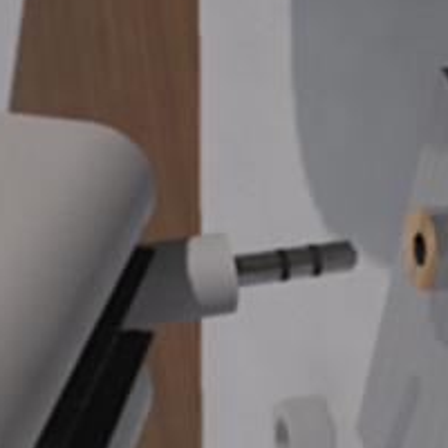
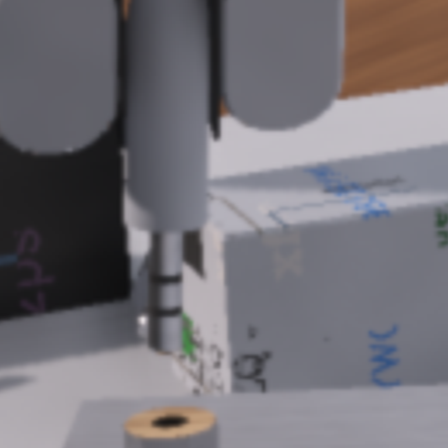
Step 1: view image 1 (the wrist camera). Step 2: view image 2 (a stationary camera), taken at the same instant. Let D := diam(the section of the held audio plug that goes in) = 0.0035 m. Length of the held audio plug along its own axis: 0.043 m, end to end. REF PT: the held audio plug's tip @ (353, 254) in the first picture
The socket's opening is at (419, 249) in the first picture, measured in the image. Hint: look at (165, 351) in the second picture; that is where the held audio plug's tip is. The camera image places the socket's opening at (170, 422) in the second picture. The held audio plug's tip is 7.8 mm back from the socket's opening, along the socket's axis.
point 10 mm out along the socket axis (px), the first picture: (334, 255)
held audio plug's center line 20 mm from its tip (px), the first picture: (170, 281)
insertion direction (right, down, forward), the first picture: [0.91, -0.08, 0.40]
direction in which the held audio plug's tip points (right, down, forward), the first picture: [0.92, -0.15, 0.37]
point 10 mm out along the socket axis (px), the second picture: (164, 331)
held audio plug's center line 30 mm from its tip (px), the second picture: (167, 71)
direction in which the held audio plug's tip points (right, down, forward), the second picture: [-0.04, 0.98, 0.19]
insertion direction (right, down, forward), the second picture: [0.03, 0.98, 0.21]
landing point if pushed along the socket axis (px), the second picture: (170, 422)
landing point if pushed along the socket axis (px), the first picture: (420, 249)

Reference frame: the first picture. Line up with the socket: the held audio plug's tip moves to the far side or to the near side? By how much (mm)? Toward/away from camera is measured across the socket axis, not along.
far side, 0.1 mm

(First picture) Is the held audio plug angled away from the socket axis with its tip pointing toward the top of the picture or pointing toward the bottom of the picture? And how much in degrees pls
up, 4°

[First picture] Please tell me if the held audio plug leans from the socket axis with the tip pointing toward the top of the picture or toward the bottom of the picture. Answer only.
up

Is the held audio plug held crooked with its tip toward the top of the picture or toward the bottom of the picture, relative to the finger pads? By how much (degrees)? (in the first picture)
up, 4°
